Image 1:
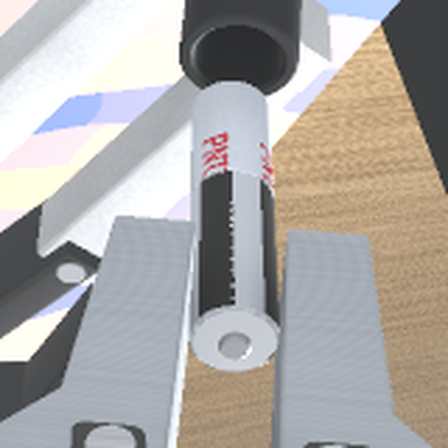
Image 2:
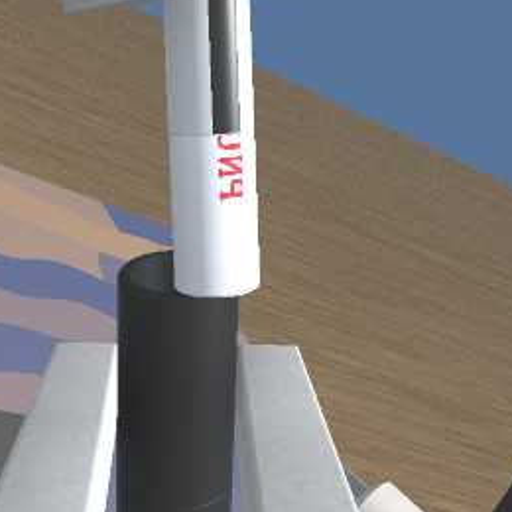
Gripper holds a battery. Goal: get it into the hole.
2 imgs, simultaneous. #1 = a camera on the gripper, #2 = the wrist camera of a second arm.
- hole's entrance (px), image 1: [238, 60]
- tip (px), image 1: [230, 110]
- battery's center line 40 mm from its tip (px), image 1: [234, 317]
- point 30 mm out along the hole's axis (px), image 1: [222, 239]
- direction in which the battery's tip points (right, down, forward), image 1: [0.02, -0.66, 0.75]
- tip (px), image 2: [217, 288]
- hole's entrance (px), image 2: [178, 272]
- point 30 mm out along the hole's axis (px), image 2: [183, 45]
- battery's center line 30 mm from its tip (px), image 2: [208, 45]
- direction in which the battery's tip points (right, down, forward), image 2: [0.04, 1.00, 0.05]
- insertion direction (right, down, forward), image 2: [-0.03, 0.97, 0.23]
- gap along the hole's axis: 1.1 mm
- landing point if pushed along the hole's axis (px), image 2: [217, 296]
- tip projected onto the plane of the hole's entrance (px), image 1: [231, 105]
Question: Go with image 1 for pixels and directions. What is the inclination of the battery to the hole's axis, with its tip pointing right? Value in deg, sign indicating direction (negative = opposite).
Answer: -4
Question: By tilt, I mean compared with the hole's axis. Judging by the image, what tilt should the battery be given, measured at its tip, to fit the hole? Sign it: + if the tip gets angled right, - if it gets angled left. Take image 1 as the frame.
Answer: 4°
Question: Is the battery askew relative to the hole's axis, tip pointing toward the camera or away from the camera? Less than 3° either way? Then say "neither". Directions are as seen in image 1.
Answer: away
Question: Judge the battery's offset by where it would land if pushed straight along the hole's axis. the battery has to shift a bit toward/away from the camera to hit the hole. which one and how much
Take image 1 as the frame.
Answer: toward, 8.5 mm
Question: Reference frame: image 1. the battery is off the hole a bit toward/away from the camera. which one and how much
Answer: away, 8.5 mm
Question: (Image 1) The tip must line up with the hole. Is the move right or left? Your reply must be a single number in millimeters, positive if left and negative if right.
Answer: -0.5
